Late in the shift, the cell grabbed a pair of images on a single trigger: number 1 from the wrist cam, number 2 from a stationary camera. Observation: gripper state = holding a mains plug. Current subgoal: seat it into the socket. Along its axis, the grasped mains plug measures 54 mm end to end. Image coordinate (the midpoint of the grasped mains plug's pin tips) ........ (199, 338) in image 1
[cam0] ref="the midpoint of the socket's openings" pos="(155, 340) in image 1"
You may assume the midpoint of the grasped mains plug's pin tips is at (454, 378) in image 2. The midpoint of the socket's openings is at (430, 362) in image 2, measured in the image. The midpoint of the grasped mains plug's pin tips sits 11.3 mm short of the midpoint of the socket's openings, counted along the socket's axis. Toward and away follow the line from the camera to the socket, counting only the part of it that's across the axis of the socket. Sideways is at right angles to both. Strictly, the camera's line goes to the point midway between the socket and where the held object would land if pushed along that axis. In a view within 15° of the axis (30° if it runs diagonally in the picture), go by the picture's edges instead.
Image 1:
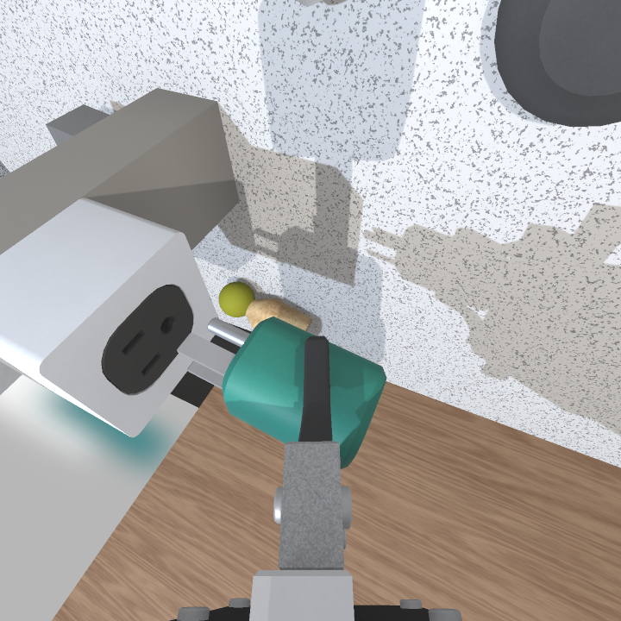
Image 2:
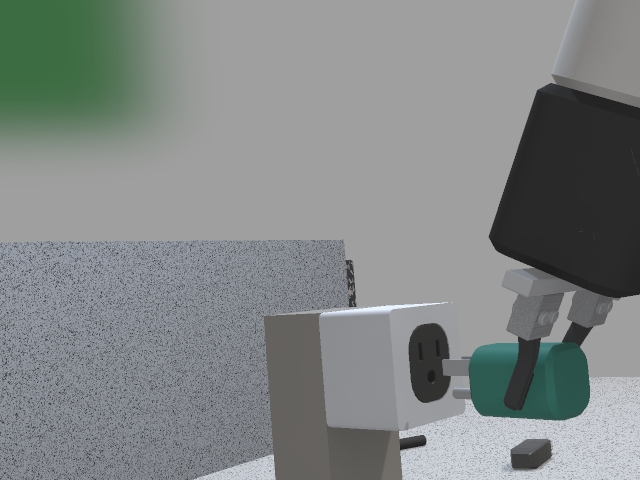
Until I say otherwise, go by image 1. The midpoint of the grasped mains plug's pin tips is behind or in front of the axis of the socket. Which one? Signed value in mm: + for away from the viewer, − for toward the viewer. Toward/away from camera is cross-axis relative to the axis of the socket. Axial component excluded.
+2.7
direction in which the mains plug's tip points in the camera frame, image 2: [-0.69, 0.09, 0.72]
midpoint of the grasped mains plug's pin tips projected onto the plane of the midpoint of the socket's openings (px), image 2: (430, 378)
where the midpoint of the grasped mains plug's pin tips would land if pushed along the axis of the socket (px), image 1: (169, 325)
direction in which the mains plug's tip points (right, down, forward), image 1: [-0.90, -0.40, 0.20]
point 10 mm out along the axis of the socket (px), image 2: (450, 362)
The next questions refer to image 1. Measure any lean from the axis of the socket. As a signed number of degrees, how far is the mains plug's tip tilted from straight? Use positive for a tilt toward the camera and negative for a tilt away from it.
+5°
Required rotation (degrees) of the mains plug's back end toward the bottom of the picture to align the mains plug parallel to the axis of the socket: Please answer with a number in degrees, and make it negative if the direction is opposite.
-2
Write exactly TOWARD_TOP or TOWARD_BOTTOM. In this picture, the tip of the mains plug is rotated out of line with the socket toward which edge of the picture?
TOWARD_TOP
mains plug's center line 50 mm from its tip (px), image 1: (352, 415)
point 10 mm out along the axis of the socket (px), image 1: (181, 352)
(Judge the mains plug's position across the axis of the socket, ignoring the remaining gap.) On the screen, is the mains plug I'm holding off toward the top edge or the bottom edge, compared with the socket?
top
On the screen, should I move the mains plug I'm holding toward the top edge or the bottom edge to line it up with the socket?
bottom
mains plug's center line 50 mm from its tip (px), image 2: (562, 380)
